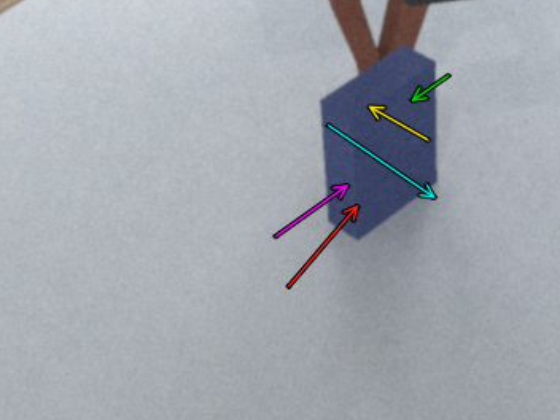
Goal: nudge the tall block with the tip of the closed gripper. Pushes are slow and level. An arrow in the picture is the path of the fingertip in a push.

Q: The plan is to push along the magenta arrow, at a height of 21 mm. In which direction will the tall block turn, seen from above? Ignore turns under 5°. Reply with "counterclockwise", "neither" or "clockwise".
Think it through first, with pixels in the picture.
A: The push goes from (275, 236) to (346, 185).
In the picture, it goes mostly right.
The center of mass is at (381, 142). Projected to the push's height, it's at (382, 165).
The push's line passes through the center of mass.
Pushing right, through the center of mass, slides it with almost no turn.
Answer: neither
